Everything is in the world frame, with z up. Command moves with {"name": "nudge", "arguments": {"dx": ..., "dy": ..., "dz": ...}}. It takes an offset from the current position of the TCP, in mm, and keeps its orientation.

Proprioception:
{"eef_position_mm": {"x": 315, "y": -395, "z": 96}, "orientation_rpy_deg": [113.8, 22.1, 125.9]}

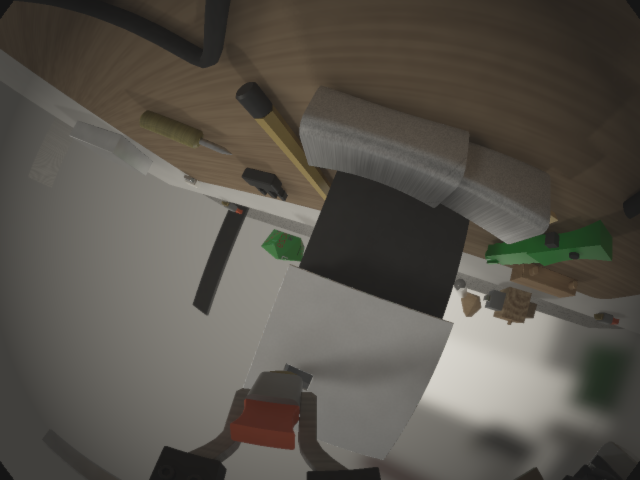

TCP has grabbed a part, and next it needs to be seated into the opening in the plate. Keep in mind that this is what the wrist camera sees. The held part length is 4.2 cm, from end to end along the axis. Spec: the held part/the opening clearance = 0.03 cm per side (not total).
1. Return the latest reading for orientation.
[113.8, 22.1, 125.9]

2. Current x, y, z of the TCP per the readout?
{"x": 315, "y": -395, "z": 96}
